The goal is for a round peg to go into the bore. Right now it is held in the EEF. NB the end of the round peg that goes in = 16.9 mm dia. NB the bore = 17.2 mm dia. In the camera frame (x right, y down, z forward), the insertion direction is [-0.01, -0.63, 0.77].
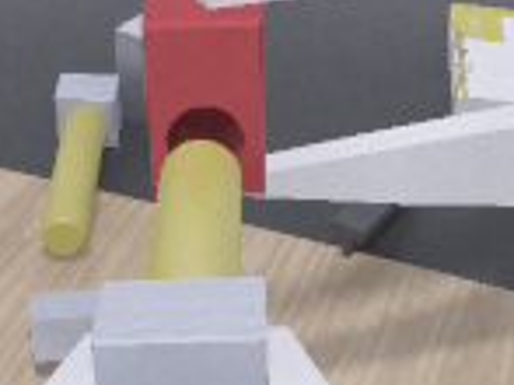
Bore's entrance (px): (205, 141)
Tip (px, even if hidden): (201, 175)
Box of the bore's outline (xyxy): [166, 106, 244, 174]
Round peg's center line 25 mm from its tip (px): (197, 219)
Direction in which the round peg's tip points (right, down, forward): [-0.01, -0.50, 0.87]
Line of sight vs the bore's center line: 28°
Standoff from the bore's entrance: 11.1 mm
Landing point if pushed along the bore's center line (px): (202, 150)
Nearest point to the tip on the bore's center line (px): (204, 165)
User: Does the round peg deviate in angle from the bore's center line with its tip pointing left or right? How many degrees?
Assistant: 1° right
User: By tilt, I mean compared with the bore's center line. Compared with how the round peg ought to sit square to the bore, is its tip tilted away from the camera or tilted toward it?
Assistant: Away from the camera
